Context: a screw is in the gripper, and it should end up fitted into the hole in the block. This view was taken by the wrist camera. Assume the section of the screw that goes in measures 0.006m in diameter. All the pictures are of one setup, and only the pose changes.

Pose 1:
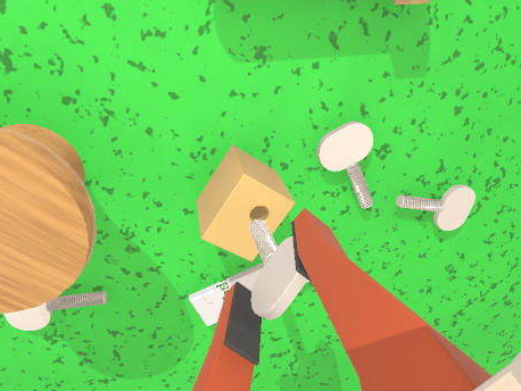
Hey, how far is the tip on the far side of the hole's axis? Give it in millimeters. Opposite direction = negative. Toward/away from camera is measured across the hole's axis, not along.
1.0

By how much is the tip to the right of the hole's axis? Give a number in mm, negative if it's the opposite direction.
-2.1

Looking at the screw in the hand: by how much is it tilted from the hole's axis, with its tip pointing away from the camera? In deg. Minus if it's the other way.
3

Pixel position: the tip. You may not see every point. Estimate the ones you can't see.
(257, 226)

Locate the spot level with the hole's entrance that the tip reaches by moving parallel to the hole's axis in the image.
(255, 219)

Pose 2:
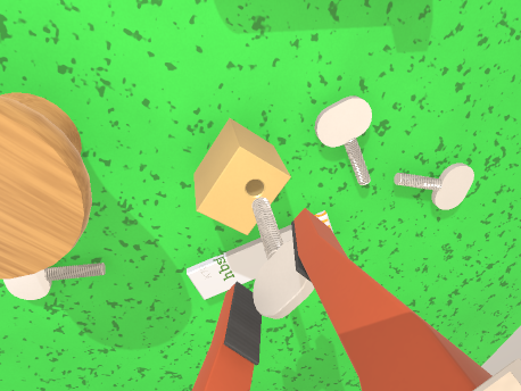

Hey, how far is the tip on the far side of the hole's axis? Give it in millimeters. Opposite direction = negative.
-0.1

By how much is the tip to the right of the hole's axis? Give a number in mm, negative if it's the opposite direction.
-0.1

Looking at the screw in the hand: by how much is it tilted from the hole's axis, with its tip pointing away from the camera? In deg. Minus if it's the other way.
-12

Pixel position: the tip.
(260, 203)

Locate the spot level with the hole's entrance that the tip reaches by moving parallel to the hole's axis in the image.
(254, 188)

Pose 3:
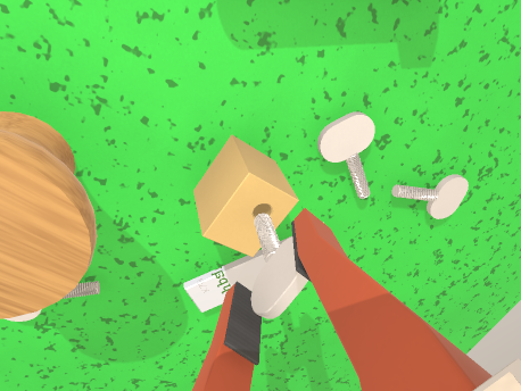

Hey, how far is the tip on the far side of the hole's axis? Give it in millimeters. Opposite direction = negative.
0.5

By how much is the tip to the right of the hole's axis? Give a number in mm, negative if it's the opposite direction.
-1.2

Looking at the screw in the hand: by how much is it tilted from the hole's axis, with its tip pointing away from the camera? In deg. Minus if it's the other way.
7

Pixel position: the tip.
(262, 220)

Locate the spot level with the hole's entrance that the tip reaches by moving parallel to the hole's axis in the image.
(260, 215)

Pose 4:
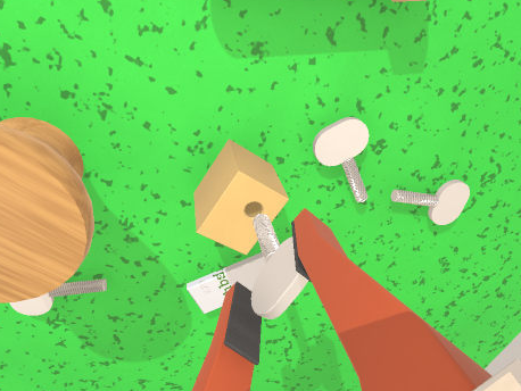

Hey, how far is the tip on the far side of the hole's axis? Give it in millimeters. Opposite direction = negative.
-0.8

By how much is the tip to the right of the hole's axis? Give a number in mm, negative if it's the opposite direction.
1.3

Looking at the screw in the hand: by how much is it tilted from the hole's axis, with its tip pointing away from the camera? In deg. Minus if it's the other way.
2

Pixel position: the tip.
(261, 221)

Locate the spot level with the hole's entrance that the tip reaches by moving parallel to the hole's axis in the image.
(256, 207)

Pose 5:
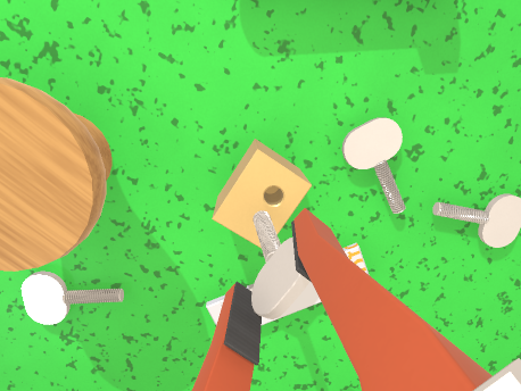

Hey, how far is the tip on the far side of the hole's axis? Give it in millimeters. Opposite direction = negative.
6.2

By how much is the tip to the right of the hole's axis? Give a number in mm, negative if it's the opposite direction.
-5.5

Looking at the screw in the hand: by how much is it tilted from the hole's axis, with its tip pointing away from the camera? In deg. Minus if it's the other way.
-15

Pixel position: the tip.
(261, 217)

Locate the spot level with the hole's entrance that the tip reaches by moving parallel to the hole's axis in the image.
(261, 216)

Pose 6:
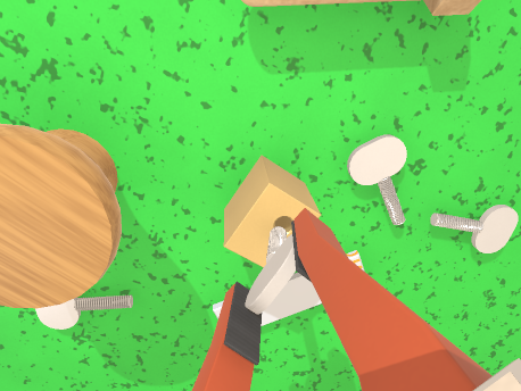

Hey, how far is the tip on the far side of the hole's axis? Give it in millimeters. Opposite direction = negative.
2.1

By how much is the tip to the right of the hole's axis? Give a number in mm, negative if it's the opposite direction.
-2.7

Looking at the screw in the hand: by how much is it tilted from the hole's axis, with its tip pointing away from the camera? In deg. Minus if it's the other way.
11

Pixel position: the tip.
(278, 234)

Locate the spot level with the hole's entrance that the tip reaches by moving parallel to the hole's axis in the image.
(277, 232)

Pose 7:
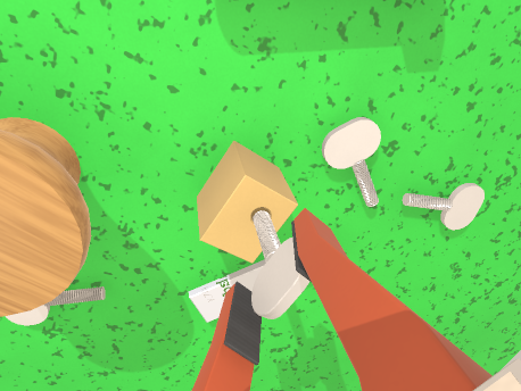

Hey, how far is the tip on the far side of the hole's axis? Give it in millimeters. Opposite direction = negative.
0.0

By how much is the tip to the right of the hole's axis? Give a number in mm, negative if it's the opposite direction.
0.0

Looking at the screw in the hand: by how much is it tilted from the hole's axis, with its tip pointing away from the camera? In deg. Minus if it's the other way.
0

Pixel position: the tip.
(261, 217)

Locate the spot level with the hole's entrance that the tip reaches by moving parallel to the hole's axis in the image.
(261, 216)

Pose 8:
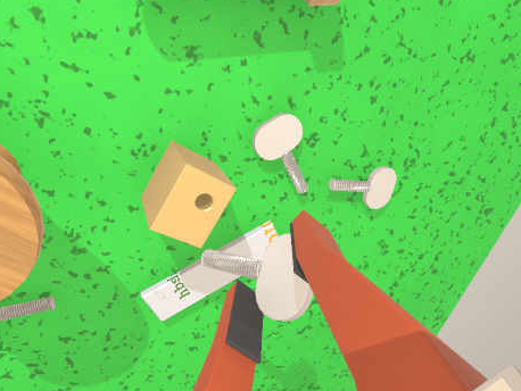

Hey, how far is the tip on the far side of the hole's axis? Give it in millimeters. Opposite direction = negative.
5.4

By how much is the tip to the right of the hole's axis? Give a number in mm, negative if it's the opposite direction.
-8.1

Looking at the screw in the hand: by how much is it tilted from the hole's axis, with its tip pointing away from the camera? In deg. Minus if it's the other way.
0

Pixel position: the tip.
(207, 257)

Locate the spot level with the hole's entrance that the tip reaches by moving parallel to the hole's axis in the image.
(191, 223)
